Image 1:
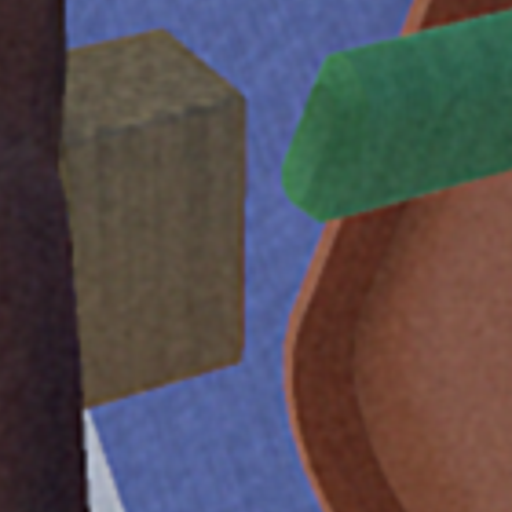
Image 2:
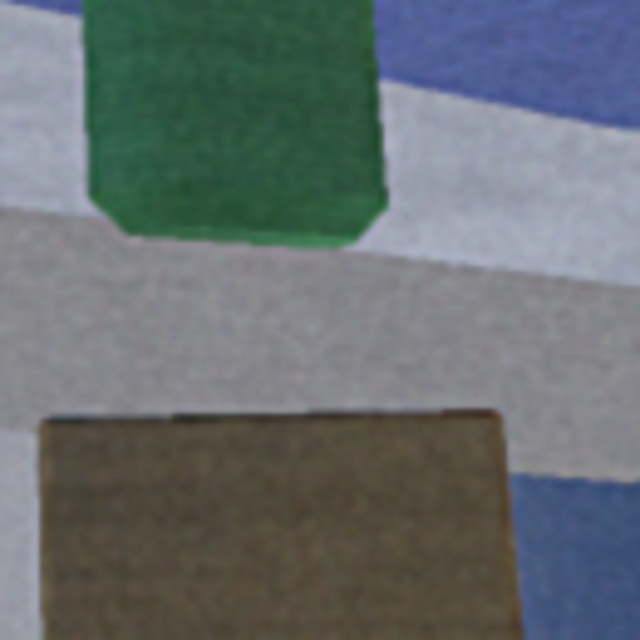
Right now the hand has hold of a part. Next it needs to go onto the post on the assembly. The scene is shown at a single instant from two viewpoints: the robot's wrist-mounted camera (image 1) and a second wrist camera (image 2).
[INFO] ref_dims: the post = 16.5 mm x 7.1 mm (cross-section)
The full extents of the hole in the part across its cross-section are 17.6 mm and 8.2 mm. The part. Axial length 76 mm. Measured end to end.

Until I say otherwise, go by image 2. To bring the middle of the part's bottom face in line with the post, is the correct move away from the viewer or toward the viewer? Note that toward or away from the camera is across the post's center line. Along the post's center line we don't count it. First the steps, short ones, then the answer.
Image 2: leading end at (268, 430), post at (241, 237)
Image 1: leading end at (204, 196), post at (307, 145)
Let g be the gap along the axis, d the offset away from image 2's camera, and s the offset to the right in image 2
s ≈ 0.9 mm
In image 2 it looks 9.1 mm out along the axis: 0.98 g + 0.18 d = 9.1
In image 1 it looks 1.7 mm across the axis (down is positive): -0.54 d + 0.84 s = 1.7
Solving: g = 9.6 mm, d = -1.7 mm
So: away

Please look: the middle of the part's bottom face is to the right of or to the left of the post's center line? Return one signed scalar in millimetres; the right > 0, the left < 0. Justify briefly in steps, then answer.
Leading end at (268, 430), post at (241, 237)
Gap along the axis ≈ 9.6 mm
Pushed straight on, it lands at (257, 230)
Its miss has a component of 17.0 px to the right
Scale that way ≈ 19.51 px/mm
Offset = 17.0 / 19.51 = 0.9 mm
So: 0.9

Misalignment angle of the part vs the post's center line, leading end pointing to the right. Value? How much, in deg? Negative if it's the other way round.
0

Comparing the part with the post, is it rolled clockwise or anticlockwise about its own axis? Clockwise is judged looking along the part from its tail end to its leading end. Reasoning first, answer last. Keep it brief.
Across its leading end, its midline runs from (45, 434) to (496, 426)
Matched to the post, that would run from (60, 420) to (468, 439)
So it's rolled about 26° anticlockwise
So: anticlockwise

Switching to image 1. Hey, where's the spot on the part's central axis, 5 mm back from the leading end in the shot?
(142, 212)

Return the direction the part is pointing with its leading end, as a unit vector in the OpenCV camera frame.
[0.88, -0.24, 0.40]

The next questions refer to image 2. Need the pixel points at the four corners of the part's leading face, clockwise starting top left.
(35, 416), (504, 407), (488, 443), (54, 450)

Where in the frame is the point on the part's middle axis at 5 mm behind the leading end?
(275, 539)

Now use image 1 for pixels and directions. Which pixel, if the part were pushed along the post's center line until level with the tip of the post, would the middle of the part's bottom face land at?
(318, 165)

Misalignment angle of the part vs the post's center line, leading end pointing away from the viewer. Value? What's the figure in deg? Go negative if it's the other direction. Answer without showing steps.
0

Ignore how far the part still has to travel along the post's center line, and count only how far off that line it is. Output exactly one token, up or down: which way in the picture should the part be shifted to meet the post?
up
